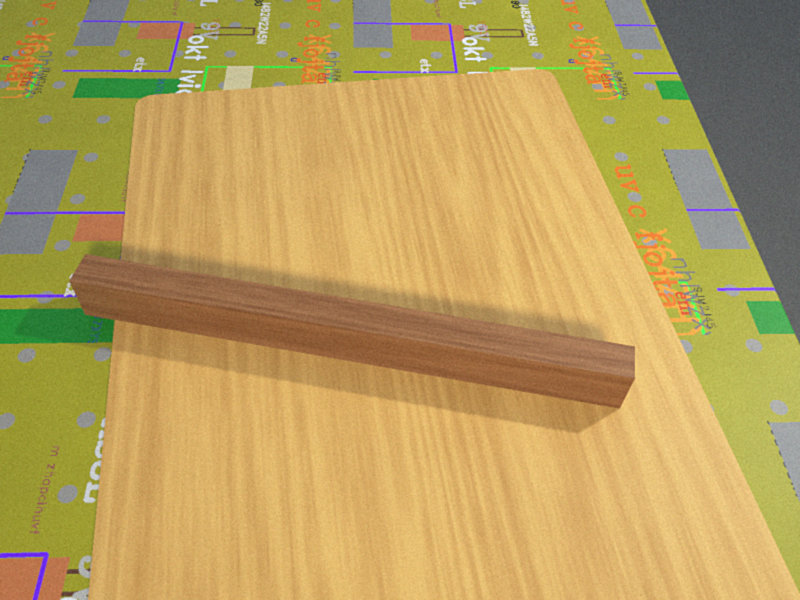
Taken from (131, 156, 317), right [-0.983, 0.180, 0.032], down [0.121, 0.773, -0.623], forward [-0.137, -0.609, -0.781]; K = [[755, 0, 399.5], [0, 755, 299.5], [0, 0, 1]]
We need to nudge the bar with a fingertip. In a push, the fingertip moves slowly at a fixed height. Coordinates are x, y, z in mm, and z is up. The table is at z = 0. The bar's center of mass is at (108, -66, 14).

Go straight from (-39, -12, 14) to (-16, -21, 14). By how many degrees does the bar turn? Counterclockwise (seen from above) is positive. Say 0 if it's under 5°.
0

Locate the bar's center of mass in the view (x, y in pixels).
(347, 329)
